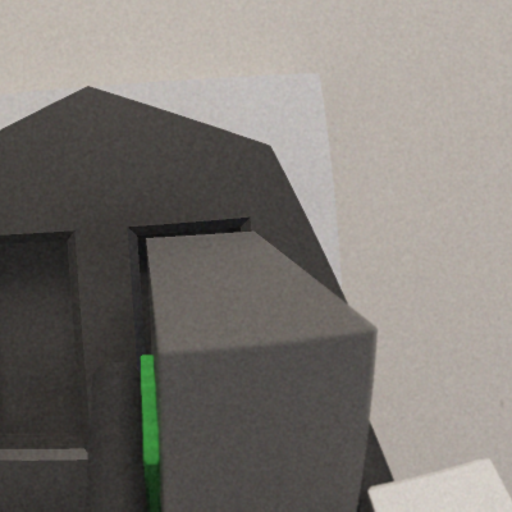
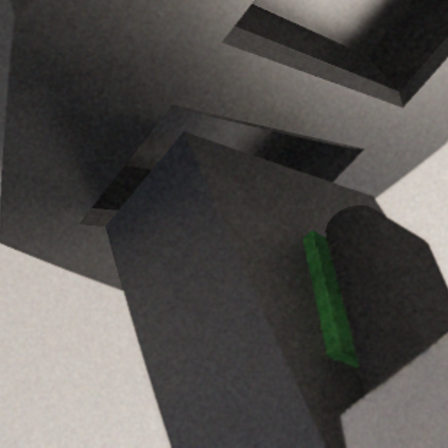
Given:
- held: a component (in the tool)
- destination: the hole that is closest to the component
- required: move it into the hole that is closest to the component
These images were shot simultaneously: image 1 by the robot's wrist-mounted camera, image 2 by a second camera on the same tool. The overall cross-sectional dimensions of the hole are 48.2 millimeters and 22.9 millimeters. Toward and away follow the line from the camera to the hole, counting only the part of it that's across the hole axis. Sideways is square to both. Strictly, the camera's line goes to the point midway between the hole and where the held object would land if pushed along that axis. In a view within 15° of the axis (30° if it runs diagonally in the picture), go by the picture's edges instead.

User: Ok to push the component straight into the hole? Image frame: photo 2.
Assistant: Not yet. Tilt the component's back end 4 deg right and 9 deg farther from the camera, pivoting on its leading end. Then slide it straight in.

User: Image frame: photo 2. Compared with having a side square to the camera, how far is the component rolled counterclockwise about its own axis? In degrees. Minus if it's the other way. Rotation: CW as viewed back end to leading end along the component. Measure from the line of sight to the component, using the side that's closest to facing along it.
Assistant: 33
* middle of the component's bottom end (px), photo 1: [203, 345]
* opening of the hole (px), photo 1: [197, 341]
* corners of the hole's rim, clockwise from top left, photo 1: [137, 235], [242, 227], [253, 437], [152, 448]
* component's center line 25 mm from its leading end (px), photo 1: [221, 400]
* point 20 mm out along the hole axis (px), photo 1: [211, 362]
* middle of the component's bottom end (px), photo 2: [253, 212]
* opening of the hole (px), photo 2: [239, 184]
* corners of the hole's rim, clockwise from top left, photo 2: [175, 117], [353, 154], [281, 228], [94, 217]
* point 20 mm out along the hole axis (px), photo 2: [295, 276]
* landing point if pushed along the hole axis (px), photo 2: [238, 186]
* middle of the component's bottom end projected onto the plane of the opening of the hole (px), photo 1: [200, 340]

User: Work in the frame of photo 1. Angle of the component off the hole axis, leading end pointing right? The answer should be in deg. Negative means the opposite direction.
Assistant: 0

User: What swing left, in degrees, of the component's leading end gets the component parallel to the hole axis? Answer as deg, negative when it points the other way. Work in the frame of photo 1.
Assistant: 0
